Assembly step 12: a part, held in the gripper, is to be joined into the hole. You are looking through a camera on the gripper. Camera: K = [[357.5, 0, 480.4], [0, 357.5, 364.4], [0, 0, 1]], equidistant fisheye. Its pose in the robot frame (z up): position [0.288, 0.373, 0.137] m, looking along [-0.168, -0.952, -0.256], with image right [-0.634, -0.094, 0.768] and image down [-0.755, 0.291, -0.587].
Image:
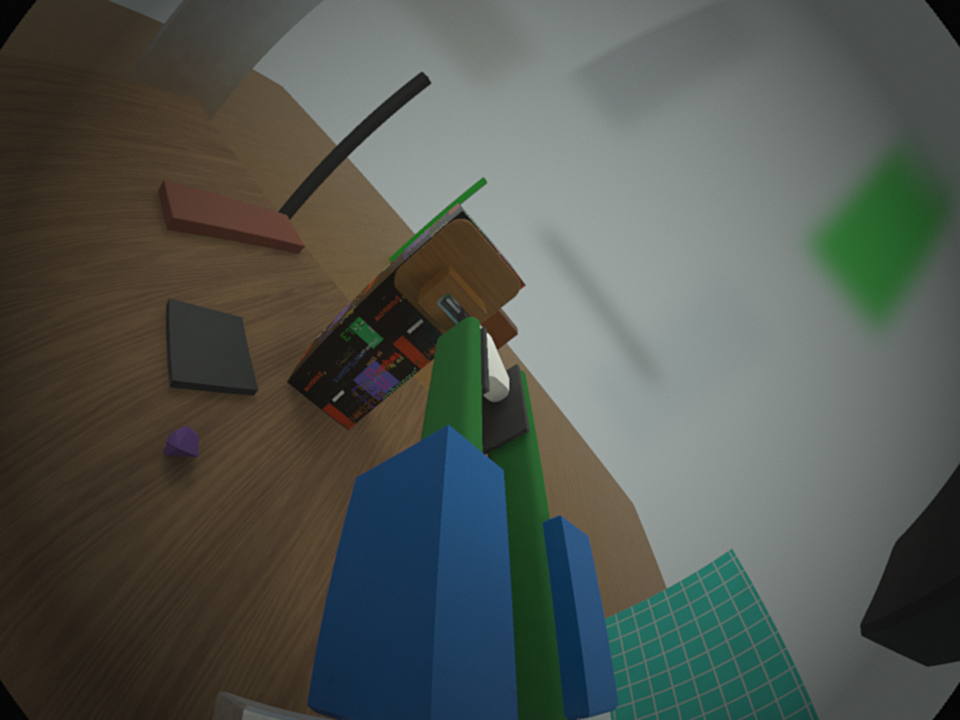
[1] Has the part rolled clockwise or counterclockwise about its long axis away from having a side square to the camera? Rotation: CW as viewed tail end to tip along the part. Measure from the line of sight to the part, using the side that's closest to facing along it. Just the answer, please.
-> counterclockwise

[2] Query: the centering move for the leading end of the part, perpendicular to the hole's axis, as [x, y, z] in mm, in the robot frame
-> [7.5, 2.4, -1.4]

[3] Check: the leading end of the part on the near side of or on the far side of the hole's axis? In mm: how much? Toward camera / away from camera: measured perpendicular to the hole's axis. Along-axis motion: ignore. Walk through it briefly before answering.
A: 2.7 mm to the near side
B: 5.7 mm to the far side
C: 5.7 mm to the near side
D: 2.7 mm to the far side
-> Tip at (467, 320), hole at (453, 309)
Gap along the axis ≈ 1.2 mm
Pushed straight in, it lands at (467, 319)
Its miss has a component of 12.3 px to the far side
Scale that way ≈ 2.14 px/mm
Offset = 12.3 / 2.14 = 5.7 mm
Final answer: B

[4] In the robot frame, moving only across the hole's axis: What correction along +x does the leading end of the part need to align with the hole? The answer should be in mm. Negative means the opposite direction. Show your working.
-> Move right ≈ -5.5 mm, along [-0.53, -0.17, 0.83]
Move to the far side ≈ -5.7 mm, along [-0.79, -0.25, -0.56]
x: -5.5 × -0.53 + -5.7 × -0.79 = 7.4 mm
Final answer: 7.4

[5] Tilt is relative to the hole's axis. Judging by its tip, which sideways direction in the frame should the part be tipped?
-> Right

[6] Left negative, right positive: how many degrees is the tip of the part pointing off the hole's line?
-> -6°

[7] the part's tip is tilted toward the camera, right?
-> yes

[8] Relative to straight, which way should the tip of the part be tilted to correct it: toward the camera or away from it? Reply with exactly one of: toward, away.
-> away

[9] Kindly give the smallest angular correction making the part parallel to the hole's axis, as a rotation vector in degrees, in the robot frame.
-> [0, 0, -10]
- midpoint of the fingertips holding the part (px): (483, 359)
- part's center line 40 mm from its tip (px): (489, 381)
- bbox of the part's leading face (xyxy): [455, 308, 480, 332]
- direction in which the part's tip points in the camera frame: [-0.22, -0.61, 0.76]
